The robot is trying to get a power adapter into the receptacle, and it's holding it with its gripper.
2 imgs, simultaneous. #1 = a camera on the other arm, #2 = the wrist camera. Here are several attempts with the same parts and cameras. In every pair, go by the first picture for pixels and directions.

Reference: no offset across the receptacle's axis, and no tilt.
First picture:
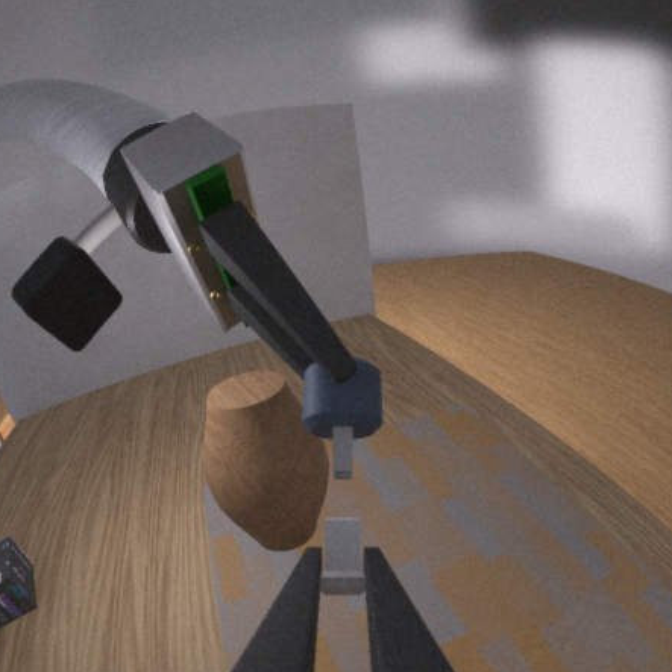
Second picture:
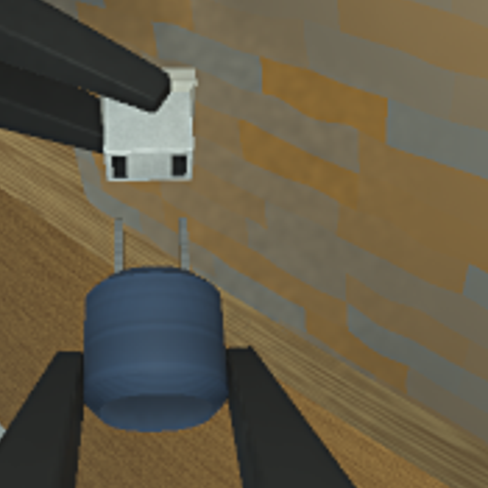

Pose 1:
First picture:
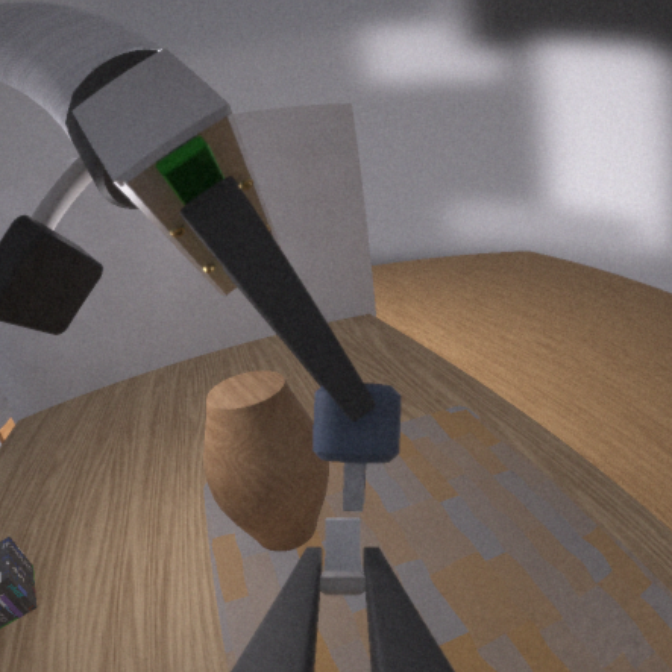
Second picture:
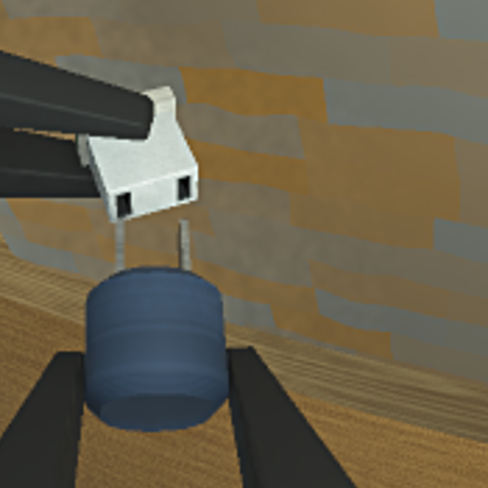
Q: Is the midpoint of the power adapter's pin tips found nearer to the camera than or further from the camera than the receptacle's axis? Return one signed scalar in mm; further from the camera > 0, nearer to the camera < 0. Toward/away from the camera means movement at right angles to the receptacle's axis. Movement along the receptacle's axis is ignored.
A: -2.0
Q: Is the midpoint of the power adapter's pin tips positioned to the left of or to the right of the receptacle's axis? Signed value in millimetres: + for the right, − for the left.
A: +3.7
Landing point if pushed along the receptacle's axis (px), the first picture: (354, 519)

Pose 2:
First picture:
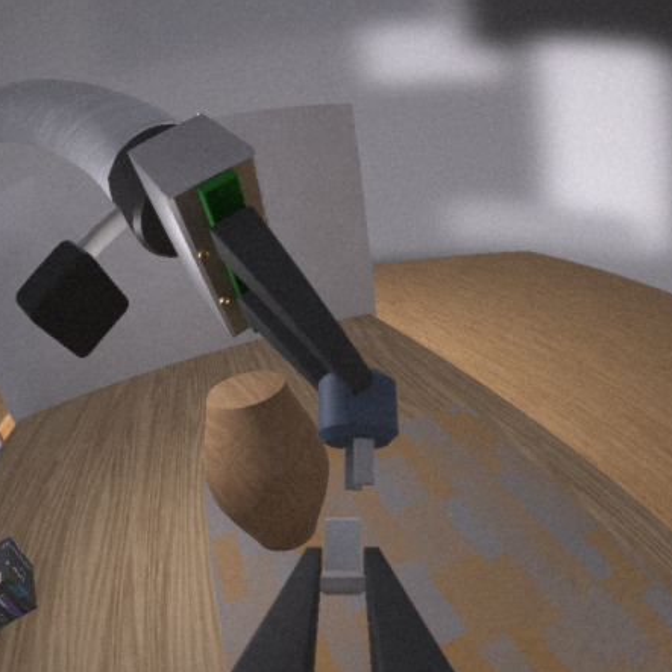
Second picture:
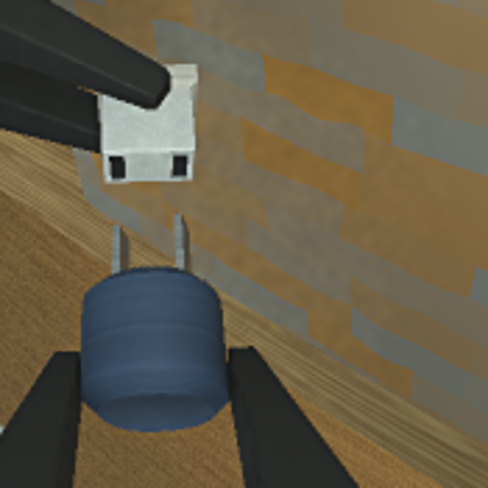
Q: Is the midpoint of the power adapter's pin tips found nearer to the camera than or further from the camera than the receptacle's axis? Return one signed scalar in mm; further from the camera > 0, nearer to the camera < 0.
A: +0.2
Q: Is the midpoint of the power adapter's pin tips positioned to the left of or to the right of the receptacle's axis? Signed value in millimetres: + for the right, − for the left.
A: +5.2
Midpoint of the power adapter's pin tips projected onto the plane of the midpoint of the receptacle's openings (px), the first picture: (358, 520)
